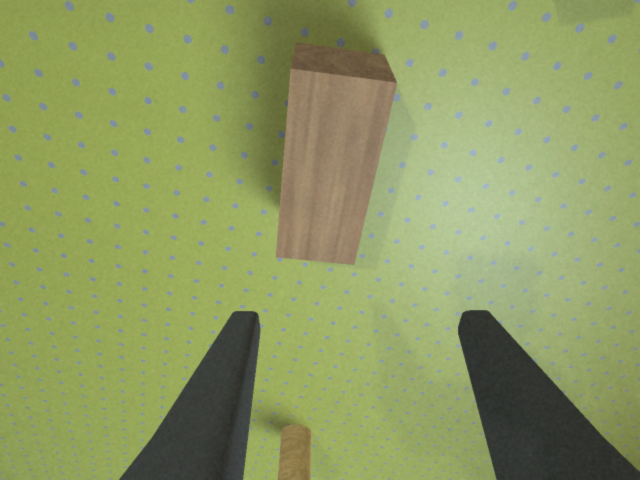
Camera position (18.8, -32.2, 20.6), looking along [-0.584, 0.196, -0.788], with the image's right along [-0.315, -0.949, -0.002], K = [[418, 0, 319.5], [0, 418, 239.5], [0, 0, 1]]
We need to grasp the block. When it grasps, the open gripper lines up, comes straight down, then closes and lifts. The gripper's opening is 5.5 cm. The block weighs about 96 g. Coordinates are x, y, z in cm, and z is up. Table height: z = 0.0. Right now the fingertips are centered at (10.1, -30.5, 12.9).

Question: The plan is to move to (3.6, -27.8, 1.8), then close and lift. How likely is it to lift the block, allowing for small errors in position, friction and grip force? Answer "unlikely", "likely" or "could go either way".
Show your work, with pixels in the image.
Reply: Open fingertips: (284, 255) and (378, 255)
Their height above the table: 1.8 cm
Way in: clear.
Between the pads: nothing. They close 0.7 cm to the side of it.
Answer: unlikely

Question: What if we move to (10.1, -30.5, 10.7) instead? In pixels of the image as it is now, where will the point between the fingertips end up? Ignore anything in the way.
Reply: (354, 267)

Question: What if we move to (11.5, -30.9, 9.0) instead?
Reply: (351, 199)
